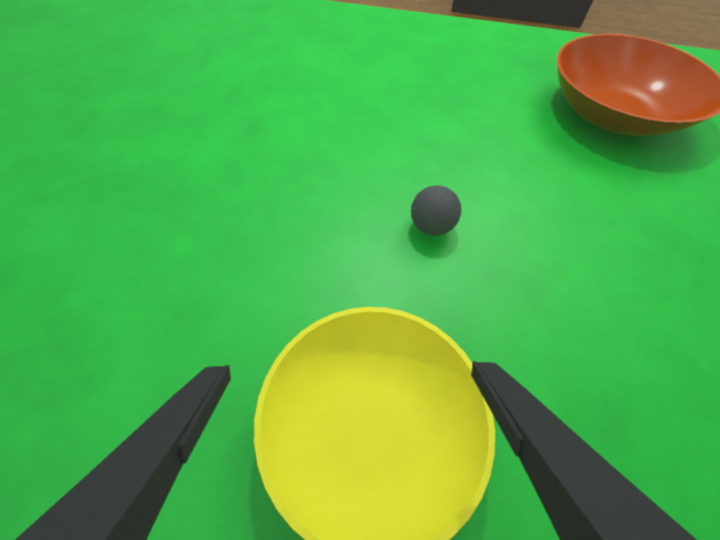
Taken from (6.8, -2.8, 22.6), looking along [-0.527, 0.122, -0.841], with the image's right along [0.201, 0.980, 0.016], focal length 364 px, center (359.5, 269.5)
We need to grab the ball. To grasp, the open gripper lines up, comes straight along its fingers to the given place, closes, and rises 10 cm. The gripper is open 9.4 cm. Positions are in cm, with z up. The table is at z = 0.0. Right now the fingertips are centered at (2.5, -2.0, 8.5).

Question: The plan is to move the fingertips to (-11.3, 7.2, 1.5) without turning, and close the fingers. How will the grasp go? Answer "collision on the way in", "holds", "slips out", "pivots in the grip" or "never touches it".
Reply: holds

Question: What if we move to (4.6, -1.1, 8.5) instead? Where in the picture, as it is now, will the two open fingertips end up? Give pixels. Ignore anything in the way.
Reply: (256, 425) and (515, 420)

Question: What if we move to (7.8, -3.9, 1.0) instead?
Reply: (236, 534) and (431, 529)
